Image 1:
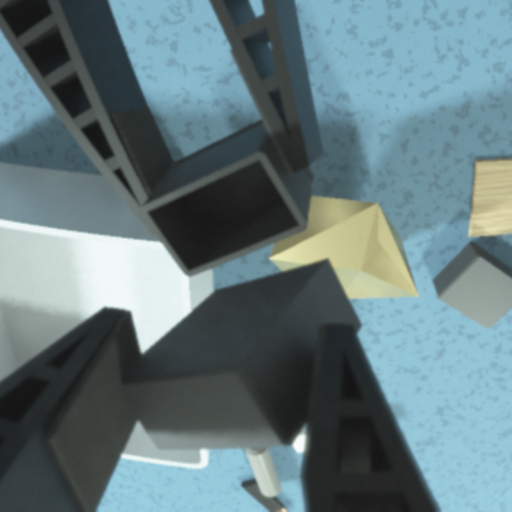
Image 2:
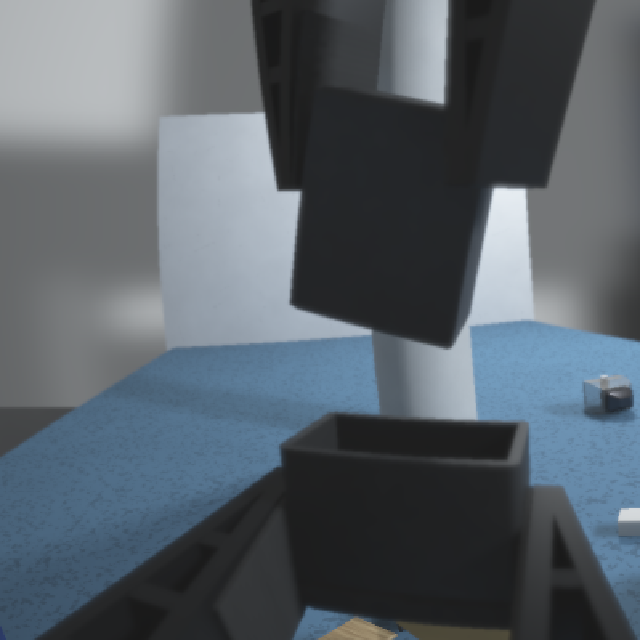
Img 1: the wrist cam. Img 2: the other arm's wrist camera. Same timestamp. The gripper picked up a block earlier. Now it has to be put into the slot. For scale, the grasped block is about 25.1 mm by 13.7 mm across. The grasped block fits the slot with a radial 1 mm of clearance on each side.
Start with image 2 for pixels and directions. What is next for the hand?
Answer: Swing the block's tail end 8 deg left and 17 deg farther from the camera, pivoting on its leading end. Move the block 3.4 mm right and 16.6 mm closer to the camera. Then push it straight in.
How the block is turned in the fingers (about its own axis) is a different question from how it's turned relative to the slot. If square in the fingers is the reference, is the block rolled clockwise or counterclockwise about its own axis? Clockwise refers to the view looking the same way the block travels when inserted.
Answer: Counterclockwise
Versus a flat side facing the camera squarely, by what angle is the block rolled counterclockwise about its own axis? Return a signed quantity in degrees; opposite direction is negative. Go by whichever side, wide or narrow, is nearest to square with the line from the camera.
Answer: -16
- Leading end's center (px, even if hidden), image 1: (287, 305)
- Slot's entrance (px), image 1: (221, 219)
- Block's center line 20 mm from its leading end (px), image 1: (234, 367)
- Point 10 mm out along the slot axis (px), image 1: (209, 246)
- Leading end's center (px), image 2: (381, 315)
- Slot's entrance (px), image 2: (410, 436)
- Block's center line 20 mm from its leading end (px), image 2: (400, 187)
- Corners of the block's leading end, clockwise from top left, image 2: (296, 309), (328, 285), (463, 319), (446, 349)
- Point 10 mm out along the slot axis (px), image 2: (407, 361)
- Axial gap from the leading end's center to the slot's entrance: 14.1 mm
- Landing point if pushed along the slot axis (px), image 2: (384, 405)
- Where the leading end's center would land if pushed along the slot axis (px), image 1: (293, 262)
